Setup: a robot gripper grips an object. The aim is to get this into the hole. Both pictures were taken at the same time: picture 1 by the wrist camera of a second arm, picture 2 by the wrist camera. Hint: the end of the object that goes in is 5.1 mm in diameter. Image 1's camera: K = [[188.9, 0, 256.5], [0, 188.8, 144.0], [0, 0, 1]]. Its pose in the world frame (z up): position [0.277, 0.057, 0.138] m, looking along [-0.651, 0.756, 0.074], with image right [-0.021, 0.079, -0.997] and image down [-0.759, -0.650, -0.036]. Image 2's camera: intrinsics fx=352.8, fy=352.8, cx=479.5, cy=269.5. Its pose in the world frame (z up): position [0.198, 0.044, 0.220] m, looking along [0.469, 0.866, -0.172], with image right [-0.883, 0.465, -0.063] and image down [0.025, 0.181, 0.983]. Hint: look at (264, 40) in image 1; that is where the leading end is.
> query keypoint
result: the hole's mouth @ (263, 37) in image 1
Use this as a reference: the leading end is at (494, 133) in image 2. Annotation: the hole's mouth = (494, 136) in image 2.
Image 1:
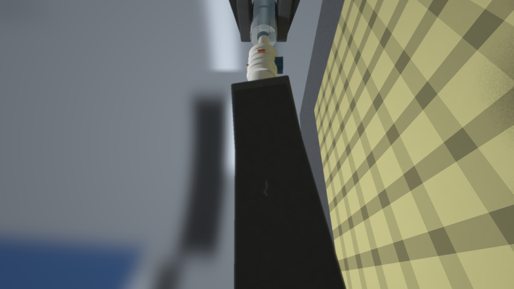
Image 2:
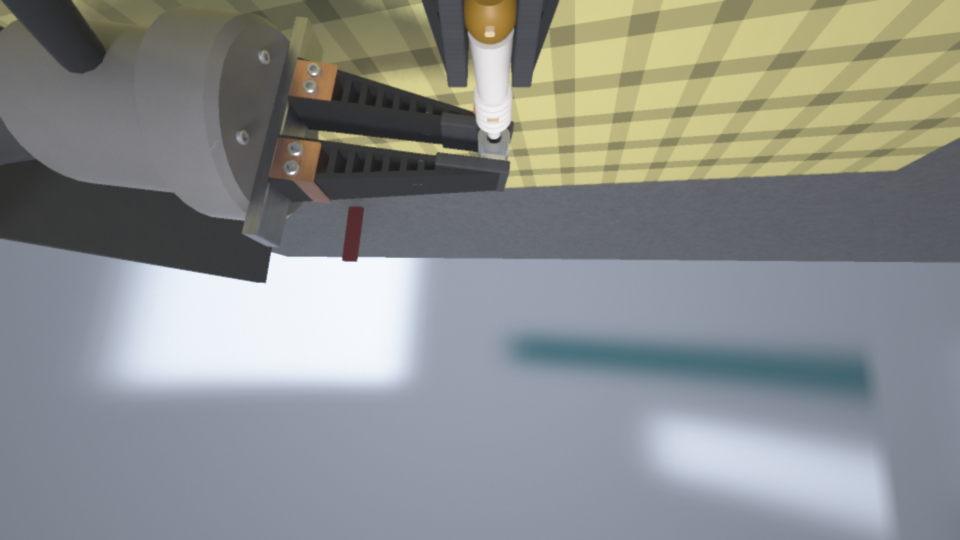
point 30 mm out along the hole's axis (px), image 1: (262, 88)
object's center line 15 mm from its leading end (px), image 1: (262, 63)
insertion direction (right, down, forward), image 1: [0.03, -0.92, 0.39]
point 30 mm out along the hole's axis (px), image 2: (496, 82)
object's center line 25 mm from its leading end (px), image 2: (492, 89)
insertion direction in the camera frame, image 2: [0.02, 0.20, 0.98]
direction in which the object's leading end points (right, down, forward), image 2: [0.06, 0.18, 0.98]
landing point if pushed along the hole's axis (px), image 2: (494, 135)
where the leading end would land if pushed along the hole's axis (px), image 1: (264, 37)
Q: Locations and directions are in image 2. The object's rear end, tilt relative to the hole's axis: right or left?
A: left
